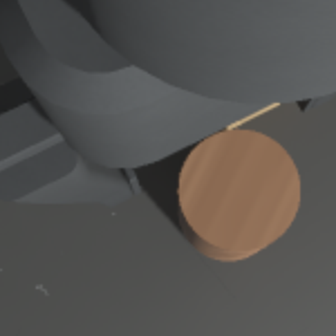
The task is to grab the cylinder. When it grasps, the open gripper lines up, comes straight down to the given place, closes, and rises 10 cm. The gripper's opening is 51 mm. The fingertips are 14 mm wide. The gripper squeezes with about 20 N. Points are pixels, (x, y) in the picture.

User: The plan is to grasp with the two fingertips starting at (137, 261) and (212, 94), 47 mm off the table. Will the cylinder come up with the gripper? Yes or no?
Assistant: No
